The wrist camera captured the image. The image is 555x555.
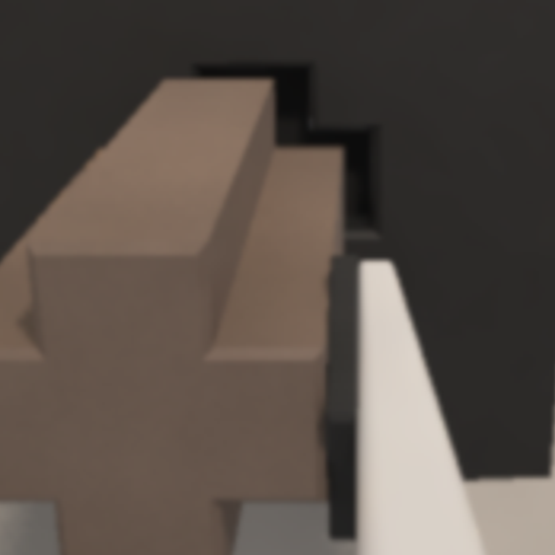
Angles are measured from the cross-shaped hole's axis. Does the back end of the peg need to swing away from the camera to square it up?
Yes
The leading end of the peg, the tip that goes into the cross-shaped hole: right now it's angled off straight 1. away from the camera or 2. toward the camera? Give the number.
1
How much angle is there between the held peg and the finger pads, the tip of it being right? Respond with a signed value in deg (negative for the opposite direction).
0
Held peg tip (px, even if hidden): (224, 198)
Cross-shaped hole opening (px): (258, 186)
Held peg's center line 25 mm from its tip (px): (198, 262)
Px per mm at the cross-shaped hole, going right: 8.0
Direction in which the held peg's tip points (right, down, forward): [0.00, -0.38, 0.93]
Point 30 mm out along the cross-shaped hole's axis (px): (260, 277)
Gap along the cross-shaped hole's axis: 5.2 mm
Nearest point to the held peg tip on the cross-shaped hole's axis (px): (258, 199)
